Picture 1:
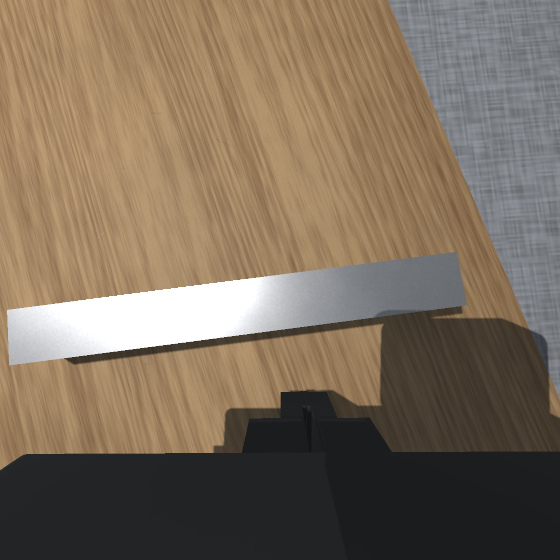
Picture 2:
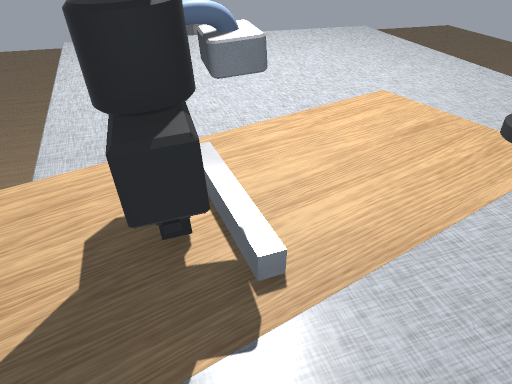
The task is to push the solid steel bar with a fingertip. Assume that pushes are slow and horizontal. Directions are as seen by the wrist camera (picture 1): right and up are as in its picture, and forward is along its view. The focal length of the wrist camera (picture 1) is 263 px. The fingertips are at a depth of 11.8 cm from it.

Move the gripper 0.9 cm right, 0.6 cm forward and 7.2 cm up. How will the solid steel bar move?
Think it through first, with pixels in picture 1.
The push goes from (303, 417) to (321, 257).
In picture 1, it goes mostly up.
The center of mass is at (241, 307).
The push's line passes right of the center of mass.
Pushing up, right of the center of mass, turns it counterclockwise.
Answer: It slides, and turns counterclockwise by about 25° (seen from above).

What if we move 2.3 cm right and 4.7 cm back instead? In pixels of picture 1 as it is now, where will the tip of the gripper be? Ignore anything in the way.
(404, 507)
